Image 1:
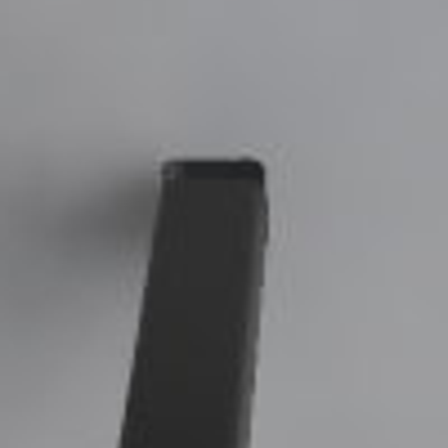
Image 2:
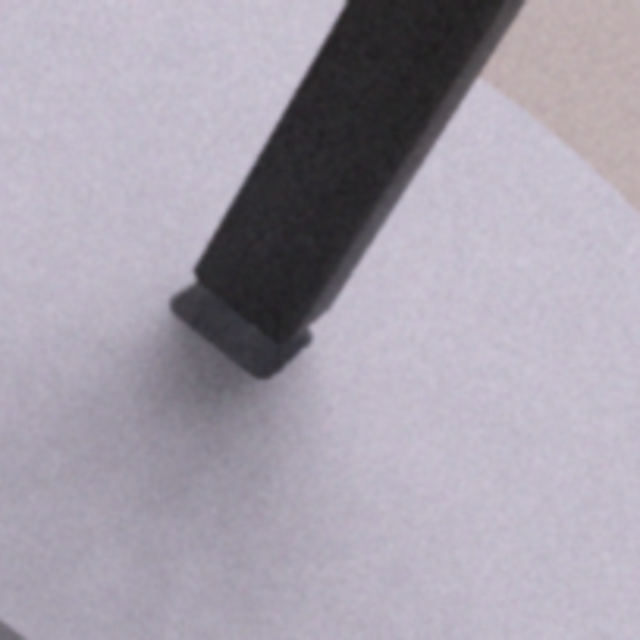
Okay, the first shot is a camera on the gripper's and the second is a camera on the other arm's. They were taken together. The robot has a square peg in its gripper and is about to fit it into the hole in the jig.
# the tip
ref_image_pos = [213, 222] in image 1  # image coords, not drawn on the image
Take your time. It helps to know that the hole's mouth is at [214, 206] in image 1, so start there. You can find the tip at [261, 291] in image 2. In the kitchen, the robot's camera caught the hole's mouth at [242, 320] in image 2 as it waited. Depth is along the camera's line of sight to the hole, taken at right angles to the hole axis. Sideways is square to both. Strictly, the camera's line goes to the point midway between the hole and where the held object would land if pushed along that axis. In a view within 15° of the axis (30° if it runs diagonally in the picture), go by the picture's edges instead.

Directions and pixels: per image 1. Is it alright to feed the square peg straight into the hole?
Yes. It's lined up and straight, so guide it straight in.
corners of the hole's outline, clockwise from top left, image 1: [159, 160], [263, 159], [267, 251], [166, 251]
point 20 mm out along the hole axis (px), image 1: [196, 353]
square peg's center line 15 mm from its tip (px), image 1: [200, 331]
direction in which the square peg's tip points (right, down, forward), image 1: [-0.01, -0.60, 0.80]
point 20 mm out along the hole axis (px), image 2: [410, 43]
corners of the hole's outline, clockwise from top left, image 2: [164, 305], [221, 260], [317, 335], [263, 383]
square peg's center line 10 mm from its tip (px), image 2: [342, 156]
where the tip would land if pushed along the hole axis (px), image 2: [243, 320]
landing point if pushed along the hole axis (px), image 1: [215, 206]
